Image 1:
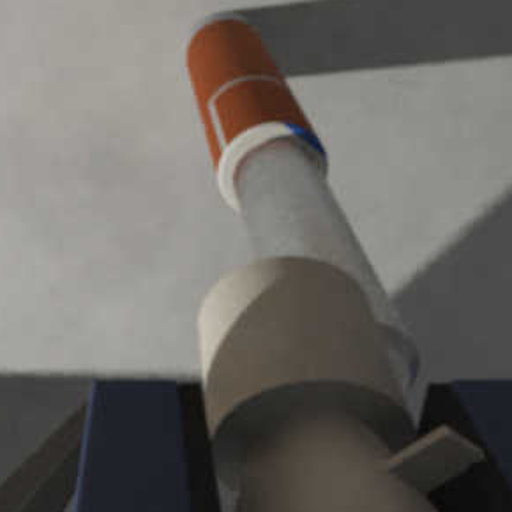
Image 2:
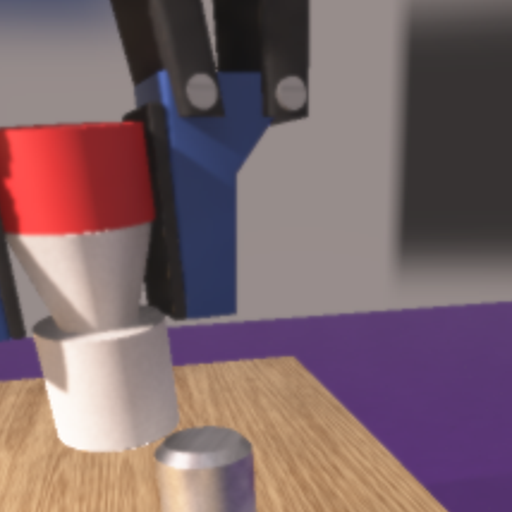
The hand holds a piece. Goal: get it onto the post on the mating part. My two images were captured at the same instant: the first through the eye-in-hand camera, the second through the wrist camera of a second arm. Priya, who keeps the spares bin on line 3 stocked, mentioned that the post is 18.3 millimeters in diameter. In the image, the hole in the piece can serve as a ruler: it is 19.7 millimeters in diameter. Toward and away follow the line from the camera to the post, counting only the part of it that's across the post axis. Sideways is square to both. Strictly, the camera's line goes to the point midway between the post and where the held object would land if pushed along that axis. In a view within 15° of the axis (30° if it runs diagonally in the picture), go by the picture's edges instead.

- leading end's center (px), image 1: [283, 320]
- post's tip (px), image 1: [359, 381]
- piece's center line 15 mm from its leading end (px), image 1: [303, 412]
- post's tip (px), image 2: [202, 439]
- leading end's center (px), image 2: [120, 425]
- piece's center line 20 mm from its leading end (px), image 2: [99, 321]
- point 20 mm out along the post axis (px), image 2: [191, 329]
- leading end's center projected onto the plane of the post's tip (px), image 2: [121, 431]
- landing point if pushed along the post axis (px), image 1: [281, 314]
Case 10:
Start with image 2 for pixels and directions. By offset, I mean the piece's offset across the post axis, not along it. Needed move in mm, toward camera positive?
9.1 mm
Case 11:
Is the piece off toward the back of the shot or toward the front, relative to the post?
Toward the back
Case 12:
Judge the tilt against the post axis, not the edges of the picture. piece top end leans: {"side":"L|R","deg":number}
{"side":"L","deg":1.6}
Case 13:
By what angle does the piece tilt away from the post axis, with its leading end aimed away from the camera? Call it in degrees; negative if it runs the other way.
5.0
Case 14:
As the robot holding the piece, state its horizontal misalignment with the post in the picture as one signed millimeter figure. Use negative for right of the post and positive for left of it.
+14.8 mm
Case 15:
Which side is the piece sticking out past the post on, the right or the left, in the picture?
left
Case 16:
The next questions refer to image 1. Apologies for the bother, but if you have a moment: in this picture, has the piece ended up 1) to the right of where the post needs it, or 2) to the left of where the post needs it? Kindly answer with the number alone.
2
